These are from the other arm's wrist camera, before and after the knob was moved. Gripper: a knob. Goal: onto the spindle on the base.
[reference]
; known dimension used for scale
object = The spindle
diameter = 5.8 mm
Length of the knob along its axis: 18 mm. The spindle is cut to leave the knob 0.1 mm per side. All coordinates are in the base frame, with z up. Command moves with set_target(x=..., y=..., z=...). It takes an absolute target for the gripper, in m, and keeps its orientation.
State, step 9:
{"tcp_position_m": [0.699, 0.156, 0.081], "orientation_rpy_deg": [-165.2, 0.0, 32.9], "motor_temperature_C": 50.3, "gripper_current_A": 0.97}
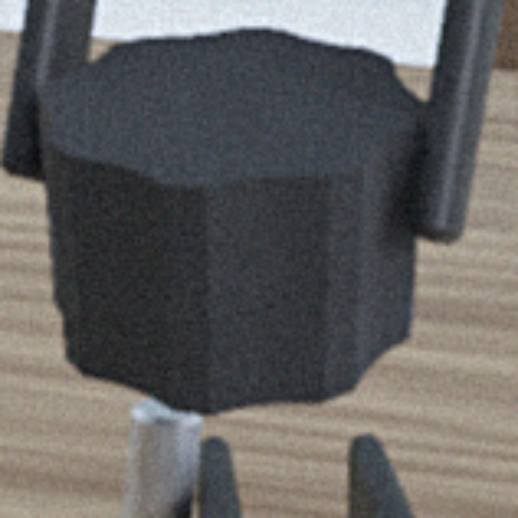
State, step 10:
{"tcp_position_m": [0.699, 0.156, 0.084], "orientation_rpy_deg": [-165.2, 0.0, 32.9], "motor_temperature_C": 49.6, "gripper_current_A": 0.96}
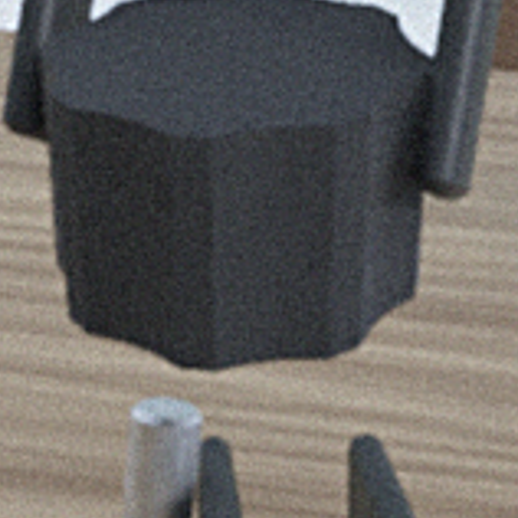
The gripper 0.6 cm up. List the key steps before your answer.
Now at [0.699, 0.156, 0.084]
Move by [0.000, 0.000, 0.006]
x: 0.699 + 0.000 = 0.699
y: 0.156 + 0.000 = 0.156
z: 0.084 + 0.006 = 0.090
Answer: set_target(x=0.699, y=0.156, z=0.090)

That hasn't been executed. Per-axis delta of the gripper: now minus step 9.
[0.000, 0.000, 0.003]
